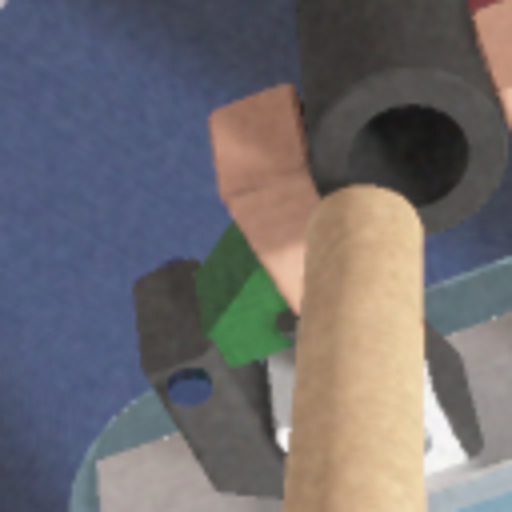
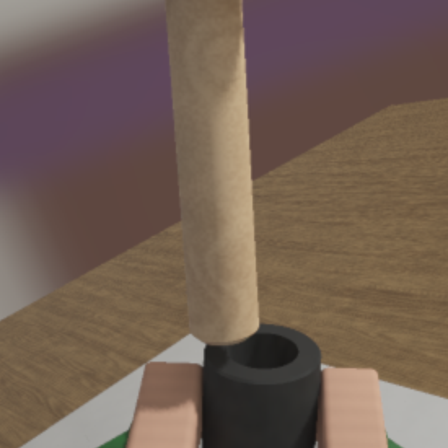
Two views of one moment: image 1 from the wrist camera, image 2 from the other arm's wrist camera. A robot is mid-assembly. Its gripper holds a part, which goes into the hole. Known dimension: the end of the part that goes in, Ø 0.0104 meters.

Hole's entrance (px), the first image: (409, 157)
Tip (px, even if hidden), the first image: (364, 227)
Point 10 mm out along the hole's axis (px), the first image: (420, 217)
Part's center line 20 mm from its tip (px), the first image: (359, 363)
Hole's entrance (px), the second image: (262, 350)
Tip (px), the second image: (224, 332)
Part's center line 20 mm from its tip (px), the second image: (216, 205)
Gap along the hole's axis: 4 mm
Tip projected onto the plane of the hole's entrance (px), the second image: (224, 358)
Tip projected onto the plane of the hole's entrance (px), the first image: (361, 203)
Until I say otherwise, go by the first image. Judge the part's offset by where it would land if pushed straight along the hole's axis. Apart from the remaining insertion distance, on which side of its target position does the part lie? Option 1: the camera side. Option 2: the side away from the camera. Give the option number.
2
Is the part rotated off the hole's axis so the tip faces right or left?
Right
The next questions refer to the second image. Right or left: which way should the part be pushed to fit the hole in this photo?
It should be pushed to the right.
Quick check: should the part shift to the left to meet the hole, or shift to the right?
It should shift to the right.
